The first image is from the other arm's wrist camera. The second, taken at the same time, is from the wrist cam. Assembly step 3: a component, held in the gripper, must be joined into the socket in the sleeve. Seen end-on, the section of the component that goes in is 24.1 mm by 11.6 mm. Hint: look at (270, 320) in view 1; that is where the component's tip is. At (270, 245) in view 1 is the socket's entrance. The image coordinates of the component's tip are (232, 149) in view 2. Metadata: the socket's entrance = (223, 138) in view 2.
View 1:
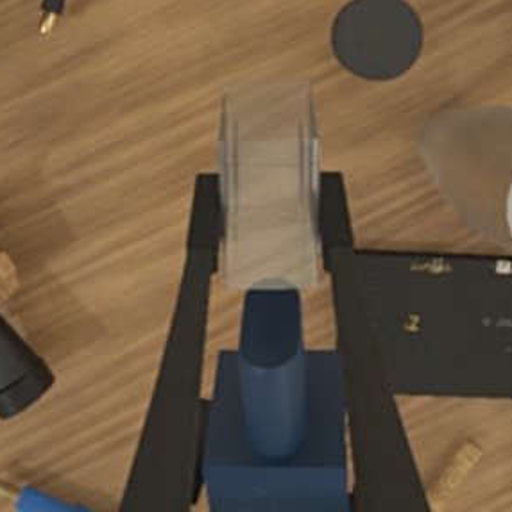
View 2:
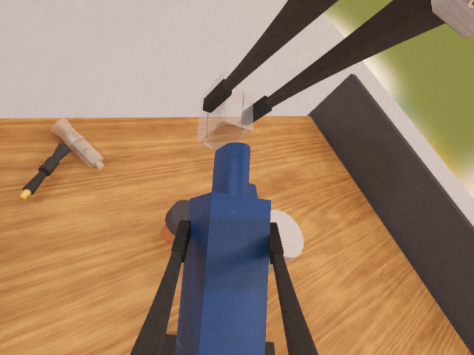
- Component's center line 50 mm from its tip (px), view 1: (284, 481)
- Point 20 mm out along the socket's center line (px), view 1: (271, 329)
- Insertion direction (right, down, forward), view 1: [-0.01, -0.94, -0.33]
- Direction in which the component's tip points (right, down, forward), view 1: [-0.06, -0.88, -0.48]
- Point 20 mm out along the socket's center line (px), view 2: (221, 174)
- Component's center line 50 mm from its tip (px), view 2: (224, 257)
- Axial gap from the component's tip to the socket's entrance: 10.3 mm
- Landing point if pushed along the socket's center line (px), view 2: (232, 130)
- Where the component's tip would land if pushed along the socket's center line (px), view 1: (269, 273)
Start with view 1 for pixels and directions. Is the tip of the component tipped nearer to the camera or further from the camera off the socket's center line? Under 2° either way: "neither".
Nearer
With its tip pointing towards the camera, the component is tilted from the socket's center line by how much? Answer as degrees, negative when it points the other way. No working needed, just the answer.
+9
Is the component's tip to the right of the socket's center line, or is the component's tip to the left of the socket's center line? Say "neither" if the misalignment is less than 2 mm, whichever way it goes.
neither
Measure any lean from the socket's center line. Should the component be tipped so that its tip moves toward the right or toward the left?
Its tip should move toward the right.
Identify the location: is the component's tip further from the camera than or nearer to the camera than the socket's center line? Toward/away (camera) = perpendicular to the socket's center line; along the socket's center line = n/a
Nearer
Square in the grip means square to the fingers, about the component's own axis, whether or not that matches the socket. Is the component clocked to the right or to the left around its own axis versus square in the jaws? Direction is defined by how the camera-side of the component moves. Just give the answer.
Right
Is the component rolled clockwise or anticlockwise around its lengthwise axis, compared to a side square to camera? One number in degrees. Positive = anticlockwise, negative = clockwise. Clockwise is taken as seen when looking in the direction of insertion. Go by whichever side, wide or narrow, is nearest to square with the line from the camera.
+7
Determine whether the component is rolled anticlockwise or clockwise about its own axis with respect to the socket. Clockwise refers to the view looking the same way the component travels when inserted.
Anticlockwise
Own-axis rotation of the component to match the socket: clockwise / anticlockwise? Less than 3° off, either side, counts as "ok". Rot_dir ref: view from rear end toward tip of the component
Clockwise
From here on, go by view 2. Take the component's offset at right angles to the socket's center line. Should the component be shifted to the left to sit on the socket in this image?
Yes
